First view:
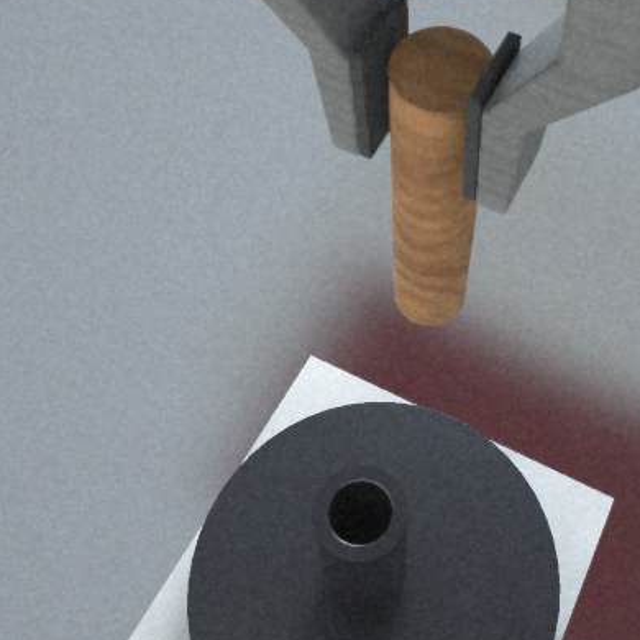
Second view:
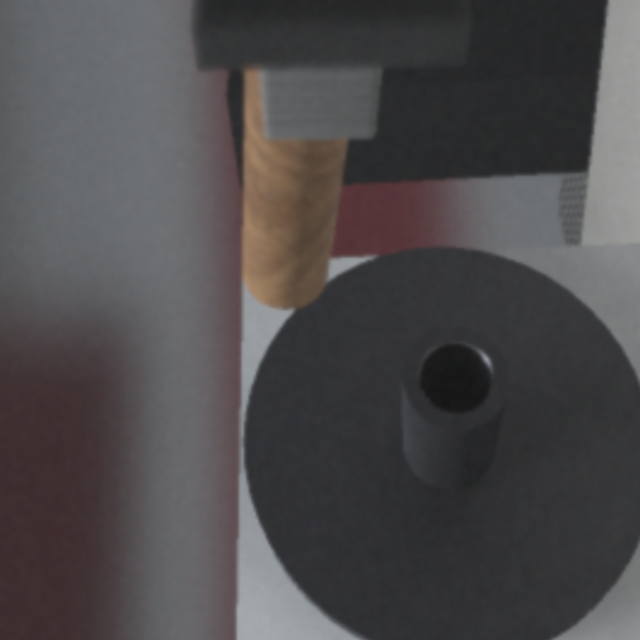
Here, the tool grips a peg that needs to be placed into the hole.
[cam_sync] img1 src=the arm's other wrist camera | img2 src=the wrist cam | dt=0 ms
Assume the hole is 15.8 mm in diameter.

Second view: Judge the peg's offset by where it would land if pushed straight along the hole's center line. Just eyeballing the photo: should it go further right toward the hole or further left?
It should go further right.
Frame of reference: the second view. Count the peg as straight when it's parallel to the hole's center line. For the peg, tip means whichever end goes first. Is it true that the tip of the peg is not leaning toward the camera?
No
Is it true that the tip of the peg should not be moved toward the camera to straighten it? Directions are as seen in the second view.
Yes
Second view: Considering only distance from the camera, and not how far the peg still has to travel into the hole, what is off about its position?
It is too far from the camera
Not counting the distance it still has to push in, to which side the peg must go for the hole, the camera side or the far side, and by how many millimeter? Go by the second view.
To the camera side, 1.2 mm.
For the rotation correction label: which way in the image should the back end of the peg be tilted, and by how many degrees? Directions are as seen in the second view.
Left, 7°
